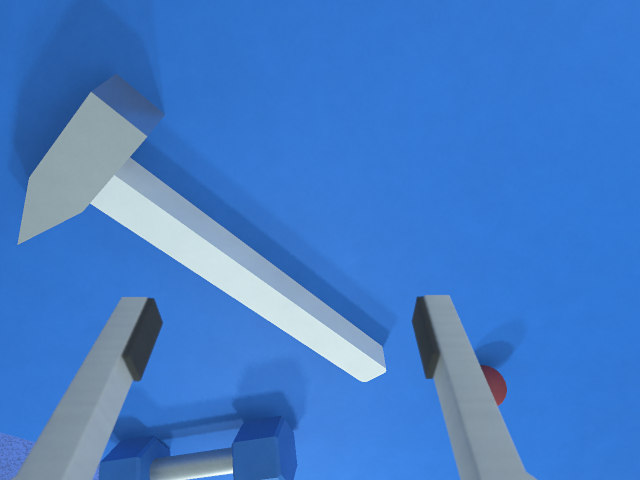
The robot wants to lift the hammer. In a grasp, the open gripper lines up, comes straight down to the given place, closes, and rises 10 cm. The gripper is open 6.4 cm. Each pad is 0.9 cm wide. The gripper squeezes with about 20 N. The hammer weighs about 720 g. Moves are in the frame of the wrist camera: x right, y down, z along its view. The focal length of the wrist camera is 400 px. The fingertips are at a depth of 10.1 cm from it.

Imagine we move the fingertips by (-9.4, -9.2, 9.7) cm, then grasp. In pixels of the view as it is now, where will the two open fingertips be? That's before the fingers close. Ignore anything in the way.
(47, 89) and (177, 88)

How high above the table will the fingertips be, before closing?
1.5 cm

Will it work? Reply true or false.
false

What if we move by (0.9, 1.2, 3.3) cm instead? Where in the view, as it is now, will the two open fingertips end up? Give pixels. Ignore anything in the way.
(225, 330) and (417, 328)

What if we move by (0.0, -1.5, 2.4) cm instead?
(189, 247) and (396, 246)

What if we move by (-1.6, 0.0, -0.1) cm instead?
(95, 310) and (352, 308)

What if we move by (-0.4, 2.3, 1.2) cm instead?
(161, 382) and (389, 381)

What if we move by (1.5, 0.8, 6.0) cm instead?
(255, 302) and (415, 301)

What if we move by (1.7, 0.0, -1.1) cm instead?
(214, 318) and (499, 316)

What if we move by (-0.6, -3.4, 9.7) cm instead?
(225, 205) and (355, 205)
